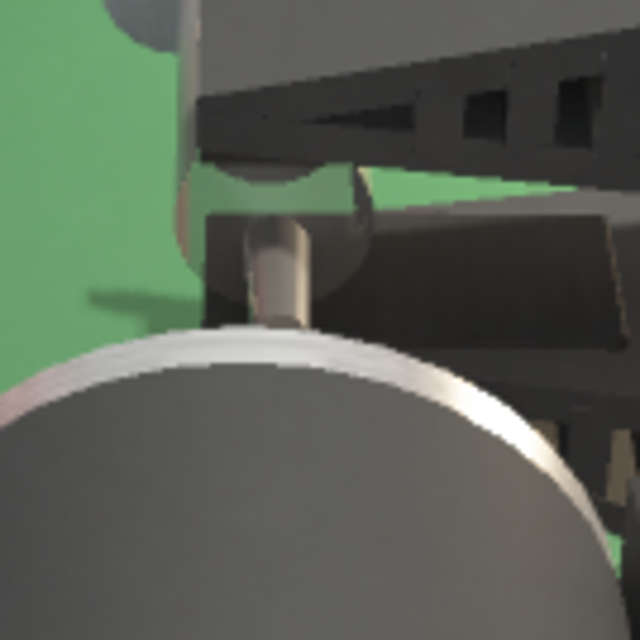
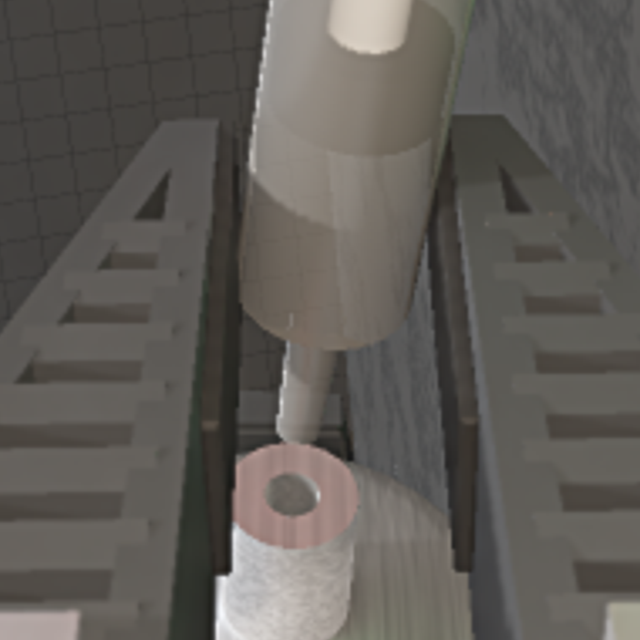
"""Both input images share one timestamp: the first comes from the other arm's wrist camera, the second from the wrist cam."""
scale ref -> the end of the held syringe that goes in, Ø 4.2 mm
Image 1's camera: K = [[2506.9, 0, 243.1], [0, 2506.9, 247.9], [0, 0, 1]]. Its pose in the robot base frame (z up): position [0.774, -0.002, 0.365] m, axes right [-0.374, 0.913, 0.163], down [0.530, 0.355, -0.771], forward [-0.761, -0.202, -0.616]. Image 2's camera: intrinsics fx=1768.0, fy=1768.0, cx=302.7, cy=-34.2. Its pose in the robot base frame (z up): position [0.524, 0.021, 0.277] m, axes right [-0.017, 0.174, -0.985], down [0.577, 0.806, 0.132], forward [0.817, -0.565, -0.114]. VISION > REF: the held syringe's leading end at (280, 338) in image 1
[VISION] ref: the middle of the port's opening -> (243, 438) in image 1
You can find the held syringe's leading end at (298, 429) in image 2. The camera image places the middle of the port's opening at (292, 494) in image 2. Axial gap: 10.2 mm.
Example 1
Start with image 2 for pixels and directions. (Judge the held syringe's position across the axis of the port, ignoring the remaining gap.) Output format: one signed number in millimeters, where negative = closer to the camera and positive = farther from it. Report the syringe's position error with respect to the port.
-2.3
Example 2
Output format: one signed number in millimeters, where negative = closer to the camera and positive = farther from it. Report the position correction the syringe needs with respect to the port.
2.3
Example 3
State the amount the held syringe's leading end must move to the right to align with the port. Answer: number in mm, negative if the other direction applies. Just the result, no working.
-0.2
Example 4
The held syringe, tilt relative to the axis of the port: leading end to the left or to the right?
left
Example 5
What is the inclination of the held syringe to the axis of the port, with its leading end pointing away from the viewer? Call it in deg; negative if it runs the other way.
-0.9
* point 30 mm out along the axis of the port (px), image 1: (243, 168)
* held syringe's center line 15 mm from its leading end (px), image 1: (274, 222)
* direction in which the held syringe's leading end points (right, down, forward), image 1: [0.01, 0.48, -0.88]
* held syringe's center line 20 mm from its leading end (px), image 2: (331, 235)
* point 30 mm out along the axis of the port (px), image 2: (308, 218)
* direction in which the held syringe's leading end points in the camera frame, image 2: [-0.12, 0.84, 0.53]
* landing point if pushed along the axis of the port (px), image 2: (293, 516)
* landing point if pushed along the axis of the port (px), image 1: (282, 439)
